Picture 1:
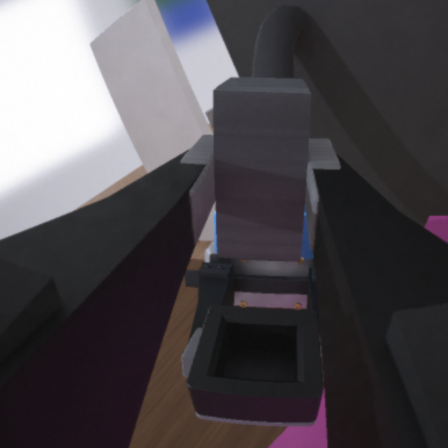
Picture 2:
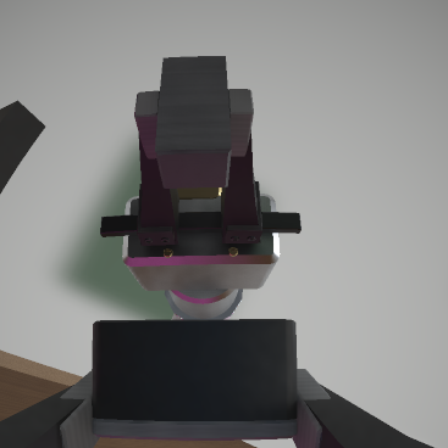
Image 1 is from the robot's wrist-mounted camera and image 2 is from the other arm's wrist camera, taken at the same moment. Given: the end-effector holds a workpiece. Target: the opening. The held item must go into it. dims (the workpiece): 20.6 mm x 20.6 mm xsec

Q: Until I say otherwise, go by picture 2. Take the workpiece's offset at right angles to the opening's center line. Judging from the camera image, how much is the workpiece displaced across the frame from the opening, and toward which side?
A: 1.2 mm toward the left

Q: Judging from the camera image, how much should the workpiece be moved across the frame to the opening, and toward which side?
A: 1.2 mm toward the right

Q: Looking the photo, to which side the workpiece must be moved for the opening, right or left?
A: Right
